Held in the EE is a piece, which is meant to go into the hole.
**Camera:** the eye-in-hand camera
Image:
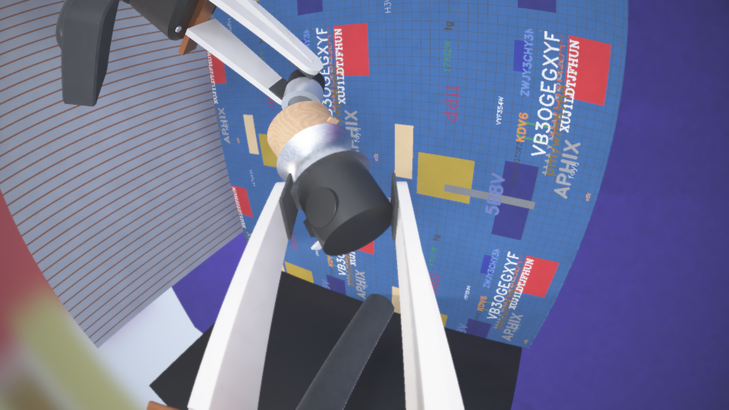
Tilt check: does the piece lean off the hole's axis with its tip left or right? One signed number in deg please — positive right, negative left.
-27
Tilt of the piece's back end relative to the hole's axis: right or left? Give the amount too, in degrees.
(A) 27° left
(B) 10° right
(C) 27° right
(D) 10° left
C
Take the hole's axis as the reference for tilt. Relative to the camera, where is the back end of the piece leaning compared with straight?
Toward the camera
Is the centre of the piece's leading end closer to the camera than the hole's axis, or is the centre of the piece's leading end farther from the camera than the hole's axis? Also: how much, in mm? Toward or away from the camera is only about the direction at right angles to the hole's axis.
17 mm closer
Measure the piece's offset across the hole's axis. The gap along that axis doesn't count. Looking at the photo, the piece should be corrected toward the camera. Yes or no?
No
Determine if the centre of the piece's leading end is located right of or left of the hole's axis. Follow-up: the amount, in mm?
4 mm left
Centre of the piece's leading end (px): [292, 115]
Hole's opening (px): [301, 106]
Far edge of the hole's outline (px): [299, 115]
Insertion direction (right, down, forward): [0.01, -0.87, 0.50]
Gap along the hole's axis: 27 mm
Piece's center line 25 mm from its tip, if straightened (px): [284, 151]
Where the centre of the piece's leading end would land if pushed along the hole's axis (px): [299, 84]
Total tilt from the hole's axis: 29°
